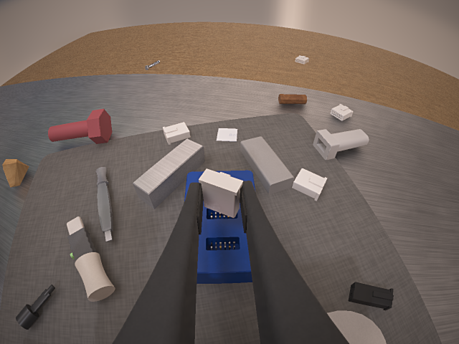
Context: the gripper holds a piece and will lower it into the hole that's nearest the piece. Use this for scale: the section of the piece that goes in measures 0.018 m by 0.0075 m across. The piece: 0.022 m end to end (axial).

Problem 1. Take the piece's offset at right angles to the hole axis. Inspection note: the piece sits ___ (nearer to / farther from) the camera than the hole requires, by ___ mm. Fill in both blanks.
Nearer to, 5 mm

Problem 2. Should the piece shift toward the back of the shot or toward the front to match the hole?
Toward the back

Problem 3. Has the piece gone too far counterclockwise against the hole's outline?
No

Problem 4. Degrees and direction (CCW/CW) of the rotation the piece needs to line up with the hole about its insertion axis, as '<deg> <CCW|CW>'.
26 CCW

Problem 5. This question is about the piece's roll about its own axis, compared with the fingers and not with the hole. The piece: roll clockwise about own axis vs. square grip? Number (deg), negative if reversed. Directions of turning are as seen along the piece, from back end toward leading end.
27

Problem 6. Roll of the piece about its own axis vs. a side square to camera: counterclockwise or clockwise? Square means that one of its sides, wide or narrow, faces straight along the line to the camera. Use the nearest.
Clockwise
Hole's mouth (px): (221, 213)
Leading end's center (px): (221, 207)
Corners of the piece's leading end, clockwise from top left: (210, 196), (239, 207), (234, 218), (203, 206)
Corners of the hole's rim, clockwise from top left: (206, 208), (237, 207), (237, 218), (206, 219)
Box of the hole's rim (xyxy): [206, 207, 237, 219]
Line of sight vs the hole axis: 34°
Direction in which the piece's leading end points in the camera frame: [-0.01, 0.69, 0.72]
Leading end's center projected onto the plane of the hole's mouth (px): (222, 219)
